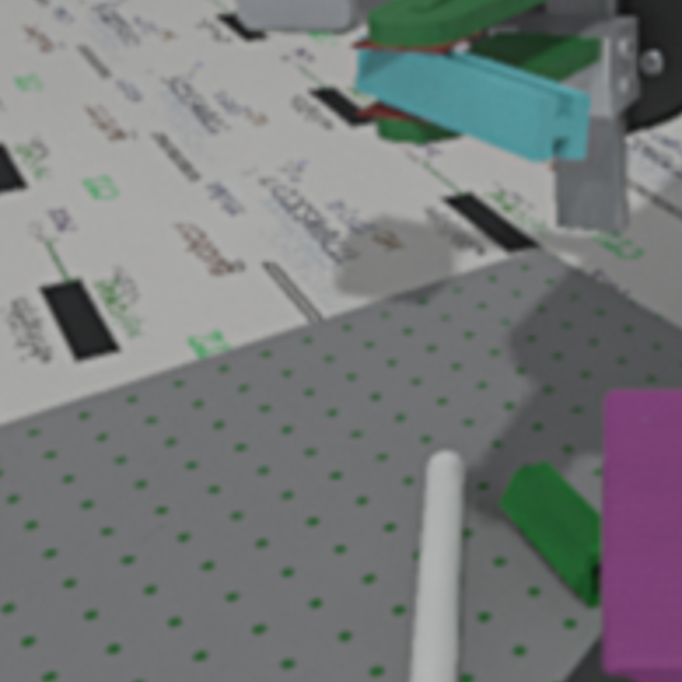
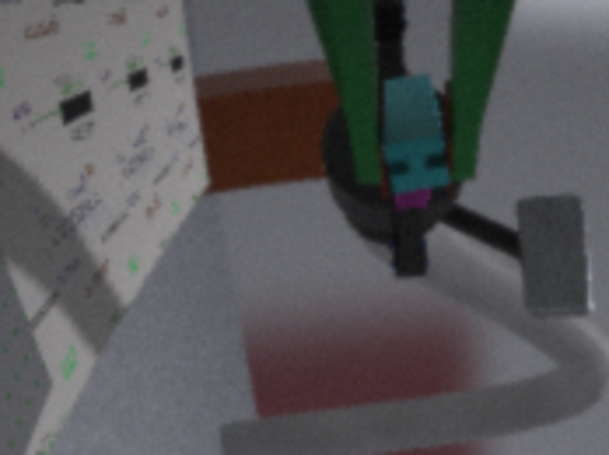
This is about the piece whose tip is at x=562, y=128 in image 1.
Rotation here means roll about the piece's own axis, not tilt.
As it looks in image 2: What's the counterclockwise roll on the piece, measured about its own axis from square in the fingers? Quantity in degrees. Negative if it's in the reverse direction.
+10
